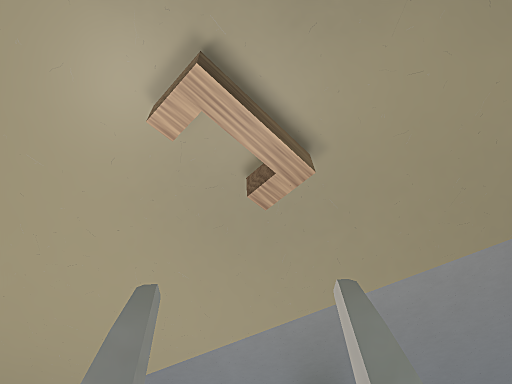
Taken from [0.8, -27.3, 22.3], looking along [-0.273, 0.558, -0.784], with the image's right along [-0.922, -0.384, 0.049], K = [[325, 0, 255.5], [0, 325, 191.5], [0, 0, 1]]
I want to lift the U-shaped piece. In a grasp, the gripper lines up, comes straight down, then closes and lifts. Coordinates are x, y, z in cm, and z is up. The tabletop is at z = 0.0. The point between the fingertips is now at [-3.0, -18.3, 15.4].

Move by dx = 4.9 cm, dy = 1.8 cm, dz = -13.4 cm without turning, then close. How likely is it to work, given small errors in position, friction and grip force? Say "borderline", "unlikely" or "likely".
unlikely
